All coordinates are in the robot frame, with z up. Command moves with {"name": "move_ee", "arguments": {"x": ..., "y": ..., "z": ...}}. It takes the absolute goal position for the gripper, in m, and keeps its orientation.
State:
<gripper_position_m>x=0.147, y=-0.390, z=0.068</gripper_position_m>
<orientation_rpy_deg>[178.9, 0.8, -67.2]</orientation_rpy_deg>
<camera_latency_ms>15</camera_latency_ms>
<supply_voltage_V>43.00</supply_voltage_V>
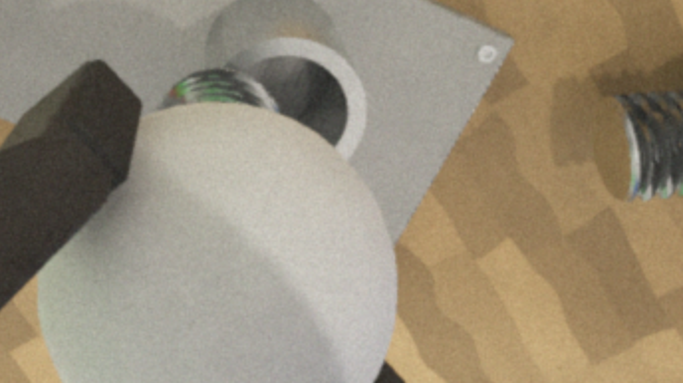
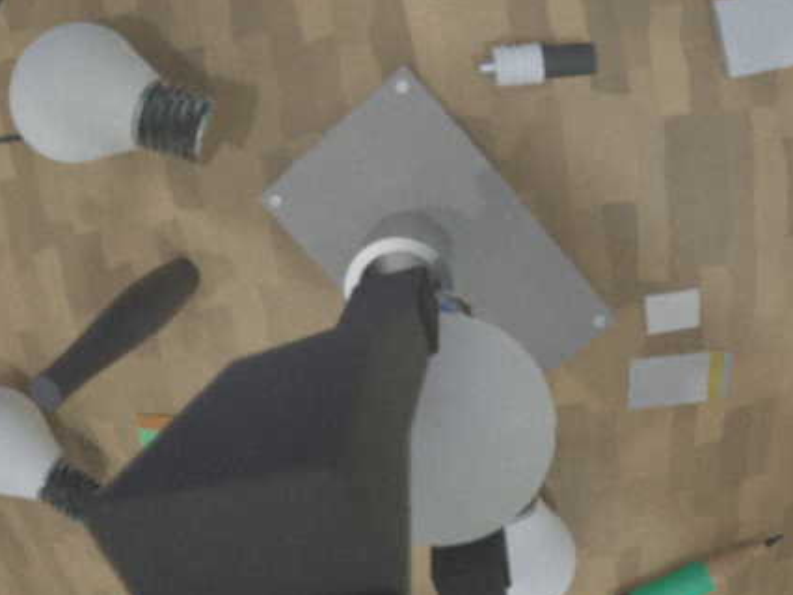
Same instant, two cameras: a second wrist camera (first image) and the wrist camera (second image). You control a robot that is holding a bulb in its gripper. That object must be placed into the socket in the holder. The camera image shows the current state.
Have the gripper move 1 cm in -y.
{"name": "move_ee", "arguments": {"x": 0.147, "y": -0.400, "z": 0.068}}
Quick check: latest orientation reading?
[178.9, 0.8, -67.2]
